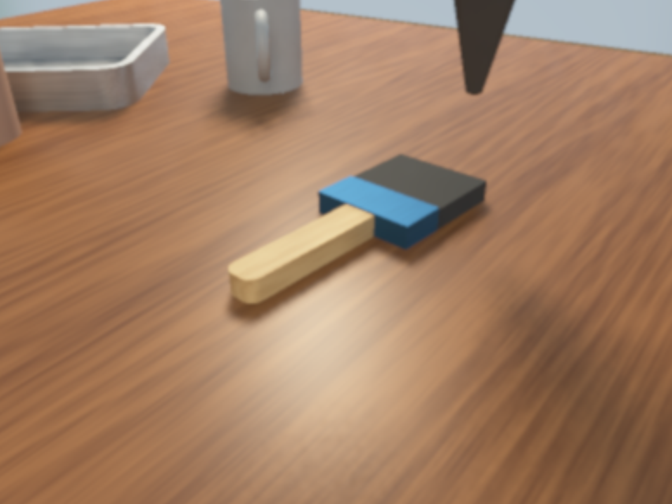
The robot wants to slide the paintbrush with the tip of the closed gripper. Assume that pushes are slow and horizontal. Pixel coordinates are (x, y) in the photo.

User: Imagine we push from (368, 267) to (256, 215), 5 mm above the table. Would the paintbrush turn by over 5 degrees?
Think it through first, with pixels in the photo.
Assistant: In the photo, it goes mostly left.
The center of mass is at (373, 212).
The push's line passes below the center of mass.
Pushing left, below the center of mass, turns it clockwise.
Answer: Yes
